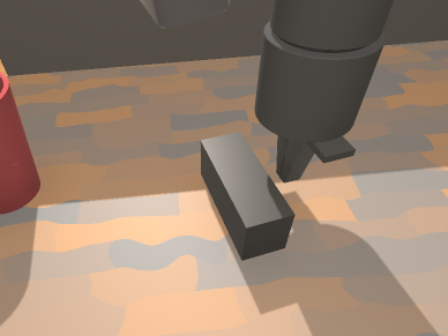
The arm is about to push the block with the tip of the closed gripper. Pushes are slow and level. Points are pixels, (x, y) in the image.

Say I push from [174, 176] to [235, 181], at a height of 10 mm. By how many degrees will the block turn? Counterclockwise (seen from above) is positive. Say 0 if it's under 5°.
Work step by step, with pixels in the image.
In the image, it goes mostly right.
The center of mass is at [240, 191]. Projected to the push's height, it's at [239, 199].
The push's line passes above the center of mass.
Pushing right, above the center of mass, turns it clockwise.
Answer: -27
